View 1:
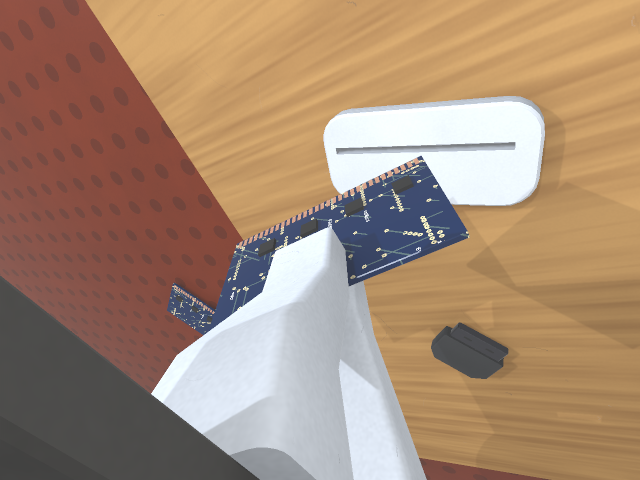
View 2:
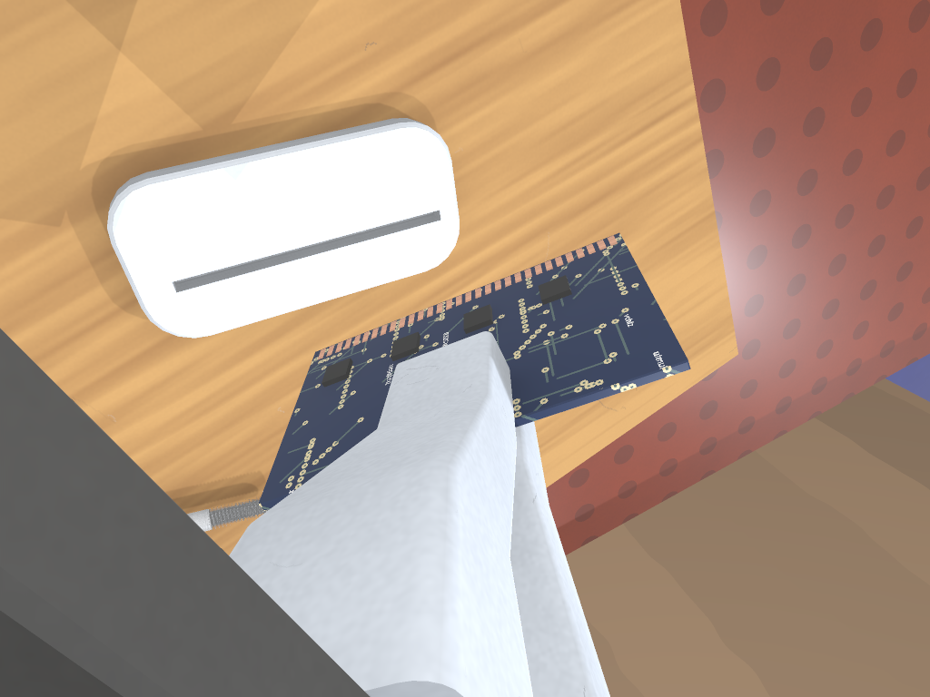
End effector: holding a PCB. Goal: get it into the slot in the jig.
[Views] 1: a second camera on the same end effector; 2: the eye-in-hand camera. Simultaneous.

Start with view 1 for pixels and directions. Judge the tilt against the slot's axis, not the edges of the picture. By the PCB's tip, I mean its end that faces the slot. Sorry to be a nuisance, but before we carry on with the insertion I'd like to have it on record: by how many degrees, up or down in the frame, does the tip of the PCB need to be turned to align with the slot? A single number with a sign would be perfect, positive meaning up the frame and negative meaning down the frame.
+5.1°
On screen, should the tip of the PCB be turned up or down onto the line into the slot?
up
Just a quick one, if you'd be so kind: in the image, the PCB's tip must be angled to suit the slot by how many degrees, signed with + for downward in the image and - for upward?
-5.1°
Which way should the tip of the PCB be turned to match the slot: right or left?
Right
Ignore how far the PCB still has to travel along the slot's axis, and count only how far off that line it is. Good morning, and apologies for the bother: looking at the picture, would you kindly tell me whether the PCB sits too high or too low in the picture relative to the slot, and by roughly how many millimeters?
Too low, by 3.5 mm
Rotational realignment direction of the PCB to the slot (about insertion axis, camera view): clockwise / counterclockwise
clockwise
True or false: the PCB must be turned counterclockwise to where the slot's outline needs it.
False
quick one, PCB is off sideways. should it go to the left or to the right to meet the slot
to the right
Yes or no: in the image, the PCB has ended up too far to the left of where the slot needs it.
Yes
